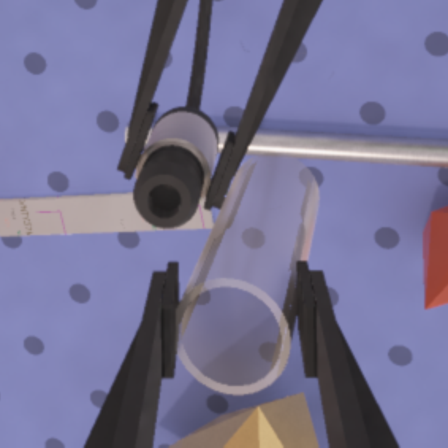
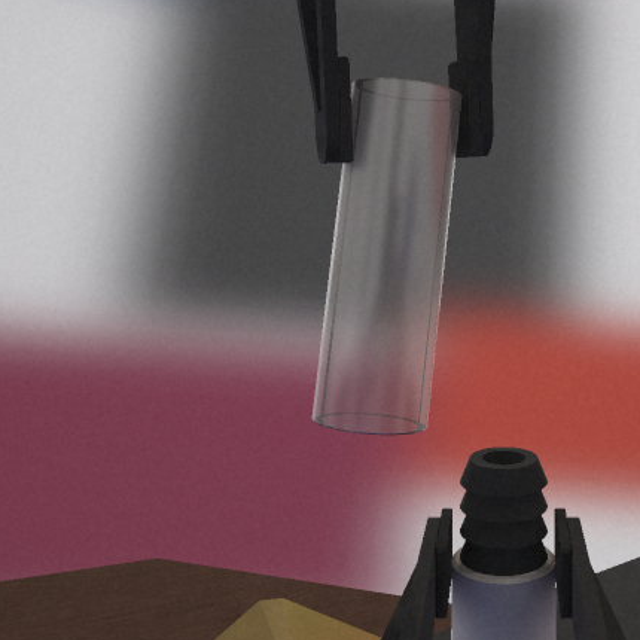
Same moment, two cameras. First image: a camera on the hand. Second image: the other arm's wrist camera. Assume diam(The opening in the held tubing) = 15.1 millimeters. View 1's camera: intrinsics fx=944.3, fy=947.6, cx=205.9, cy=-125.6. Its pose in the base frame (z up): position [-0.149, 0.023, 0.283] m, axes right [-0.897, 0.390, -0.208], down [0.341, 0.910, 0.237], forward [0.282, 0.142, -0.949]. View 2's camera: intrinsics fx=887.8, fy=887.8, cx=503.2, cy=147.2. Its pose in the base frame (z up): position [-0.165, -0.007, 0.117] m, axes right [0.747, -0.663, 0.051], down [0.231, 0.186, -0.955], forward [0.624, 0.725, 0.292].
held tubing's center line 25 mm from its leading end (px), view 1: (257, 251)
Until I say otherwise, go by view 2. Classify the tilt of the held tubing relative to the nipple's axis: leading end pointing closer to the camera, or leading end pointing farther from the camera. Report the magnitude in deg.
6° closer
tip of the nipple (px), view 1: (164, 201)
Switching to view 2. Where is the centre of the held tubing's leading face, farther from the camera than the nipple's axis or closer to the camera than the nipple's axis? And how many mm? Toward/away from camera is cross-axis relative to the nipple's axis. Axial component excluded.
11.4 mm closer
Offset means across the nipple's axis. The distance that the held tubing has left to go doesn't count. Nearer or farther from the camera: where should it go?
farther
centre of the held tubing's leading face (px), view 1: (275, 194)
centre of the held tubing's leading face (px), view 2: (370, 423)
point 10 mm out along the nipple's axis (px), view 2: (503, 397)
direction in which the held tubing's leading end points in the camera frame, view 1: [0.20, -0.07, 0.98]
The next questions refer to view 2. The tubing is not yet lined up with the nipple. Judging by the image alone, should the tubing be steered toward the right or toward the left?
Toward the right
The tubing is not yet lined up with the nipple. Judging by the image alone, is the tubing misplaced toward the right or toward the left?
Toward the left
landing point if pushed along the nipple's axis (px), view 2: (369, 484)
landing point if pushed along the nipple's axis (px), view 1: (275, 179)
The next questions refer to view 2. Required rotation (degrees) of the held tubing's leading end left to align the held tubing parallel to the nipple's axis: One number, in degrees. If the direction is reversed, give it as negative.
-6
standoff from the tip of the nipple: 9.3 mm
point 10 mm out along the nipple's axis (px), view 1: (158, 218)
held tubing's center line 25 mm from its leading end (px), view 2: (388, 259)
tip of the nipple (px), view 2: (503, 457)
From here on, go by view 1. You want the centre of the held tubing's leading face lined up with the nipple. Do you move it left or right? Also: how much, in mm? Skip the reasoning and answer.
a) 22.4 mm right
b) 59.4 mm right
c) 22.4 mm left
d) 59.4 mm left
c
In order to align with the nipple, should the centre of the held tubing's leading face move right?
no
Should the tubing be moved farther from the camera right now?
Yes
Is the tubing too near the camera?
Yes
